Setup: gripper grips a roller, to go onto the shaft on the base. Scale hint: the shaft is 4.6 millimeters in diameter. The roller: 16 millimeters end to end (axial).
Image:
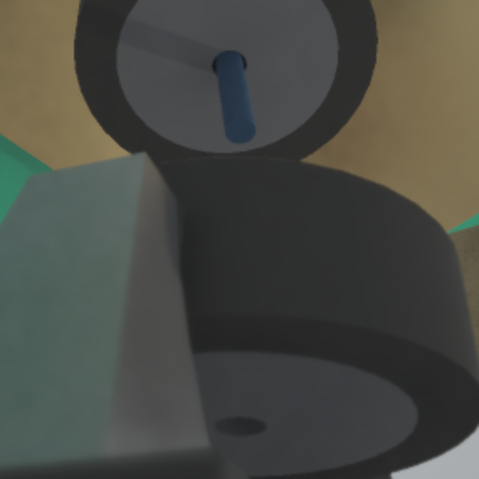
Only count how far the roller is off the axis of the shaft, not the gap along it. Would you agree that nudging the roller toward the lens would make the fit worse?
No
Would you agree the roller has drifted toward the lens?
No
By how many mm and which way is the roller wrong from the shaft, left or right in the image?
2.8 mm left
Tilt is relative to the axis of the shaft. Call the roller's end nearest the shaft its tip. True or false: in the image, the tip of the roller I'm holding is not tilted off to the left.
True
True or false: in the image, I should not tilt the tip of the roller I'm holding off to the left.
False
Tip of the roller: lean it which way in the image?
Left
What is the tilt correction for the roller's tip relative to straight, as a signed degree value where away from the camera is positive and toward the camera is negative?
+10°
